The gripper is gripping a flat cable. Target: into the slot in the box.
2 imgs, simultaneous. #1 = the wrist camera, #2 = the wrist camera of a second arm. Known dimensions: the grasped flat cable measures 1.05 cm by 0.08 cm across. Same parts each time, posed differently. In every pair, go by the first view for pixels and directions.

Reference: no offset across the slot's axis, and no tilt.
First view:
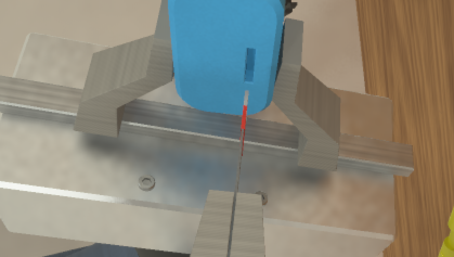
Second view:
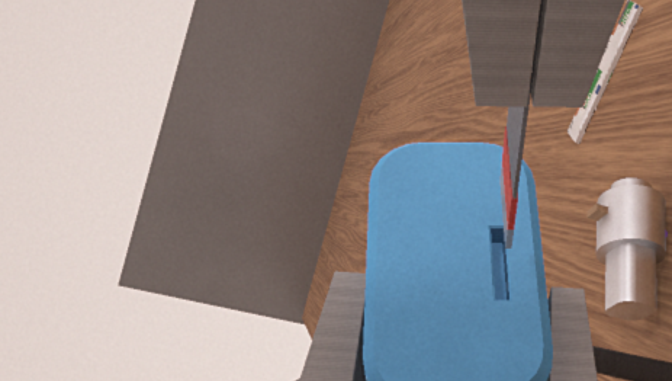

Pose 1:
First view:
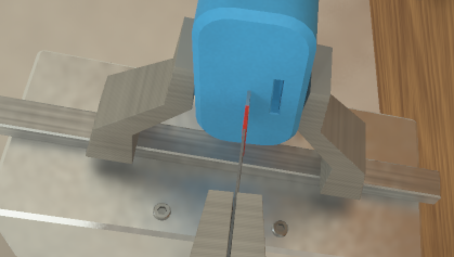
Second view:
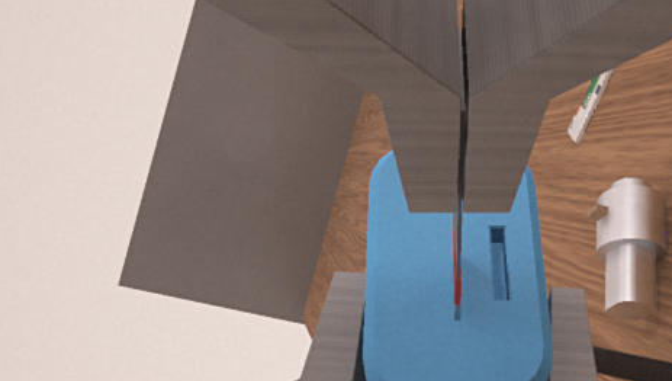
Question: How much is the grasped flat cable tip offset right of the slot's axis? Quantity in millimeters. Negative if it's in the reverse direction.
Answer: -6.1
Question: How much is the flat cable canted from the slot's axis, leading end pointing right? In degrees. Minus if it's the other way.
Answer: 0
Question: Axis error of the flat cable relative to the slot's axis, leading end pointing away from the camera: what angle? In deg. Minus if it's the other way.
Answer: 0
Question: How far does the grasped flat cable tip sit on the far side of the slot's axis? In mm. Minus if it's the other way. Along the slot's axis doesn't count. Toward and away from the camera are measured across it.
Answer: 3.7
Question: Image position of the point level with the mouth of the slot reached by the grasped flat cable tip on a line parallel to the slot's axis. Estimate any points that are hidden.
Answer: (248, 104)

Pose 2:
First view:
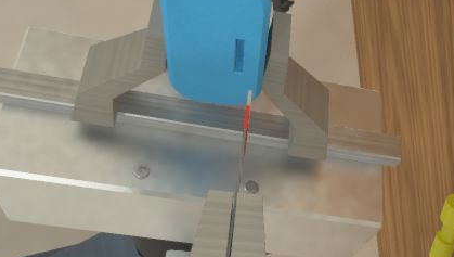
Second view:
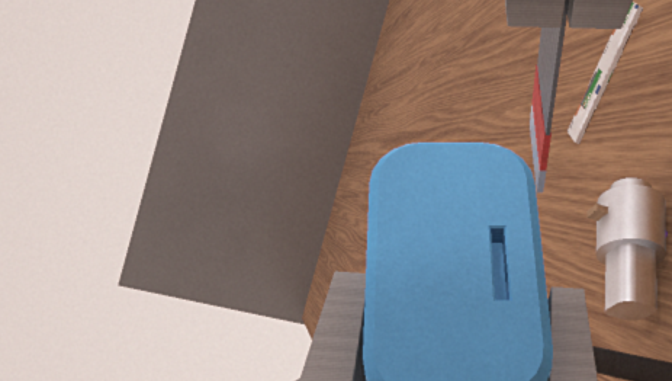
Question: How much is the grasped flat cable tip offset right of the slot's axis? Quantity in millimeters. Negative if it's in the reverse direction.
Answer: 3.5
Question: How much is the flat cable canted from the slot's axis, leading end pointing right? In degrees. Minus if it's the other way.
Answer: 1
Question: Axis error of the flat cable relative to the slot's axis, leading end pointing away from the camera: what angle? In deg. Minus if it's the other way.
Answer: -1
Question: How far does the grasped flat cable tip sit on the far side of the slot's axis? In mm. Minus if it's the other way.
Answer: -4.1
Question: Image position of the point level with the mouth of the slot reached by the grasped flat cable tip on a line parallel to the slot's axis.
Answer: (255, 47)

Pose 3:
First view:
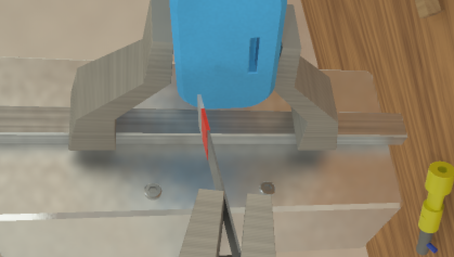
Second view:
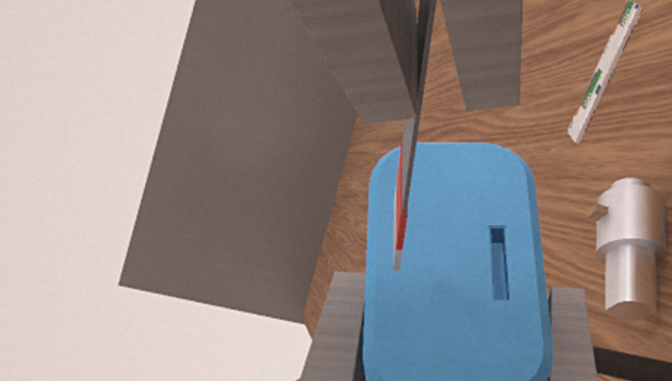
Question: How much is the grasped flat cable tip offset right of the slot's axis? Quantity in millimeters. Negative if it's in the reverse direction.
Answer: -13.5
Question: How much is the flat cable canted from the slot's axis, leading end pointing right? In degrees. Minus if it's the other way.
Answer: -8
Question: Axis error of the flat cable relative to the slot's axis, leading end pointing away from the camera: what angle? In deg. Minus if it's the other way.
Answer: 3
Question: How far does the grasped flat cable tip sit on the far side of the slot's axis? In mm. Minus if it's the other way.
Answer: 2.4
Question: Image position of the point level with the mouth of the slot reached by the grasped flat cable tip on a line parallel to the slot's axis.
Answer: (196, 68)

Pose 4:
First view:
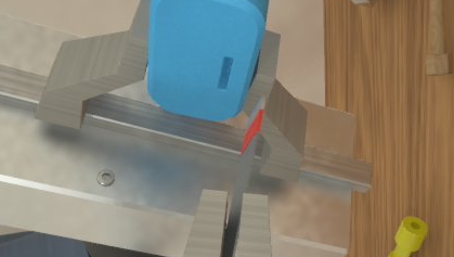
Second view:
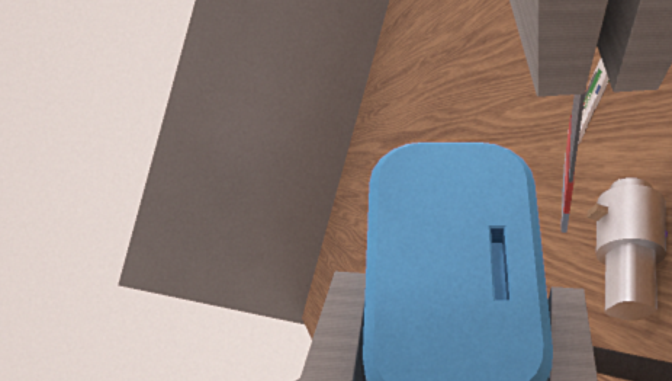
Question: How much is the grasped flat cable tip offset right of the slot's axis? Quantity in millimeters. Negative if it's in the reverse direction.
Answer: 8.2
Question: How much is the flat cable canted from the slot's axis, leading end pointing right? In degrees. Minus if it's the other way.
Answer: 3
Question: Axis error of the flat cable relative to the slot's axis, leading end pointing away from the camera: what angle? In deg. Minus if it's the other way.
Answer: 0
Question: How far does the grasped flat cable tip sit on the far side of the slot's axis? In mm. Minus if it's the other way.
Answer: -2.6
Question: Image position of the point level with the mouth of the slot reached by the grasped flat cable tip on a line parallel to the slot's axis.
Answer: (261, 73)
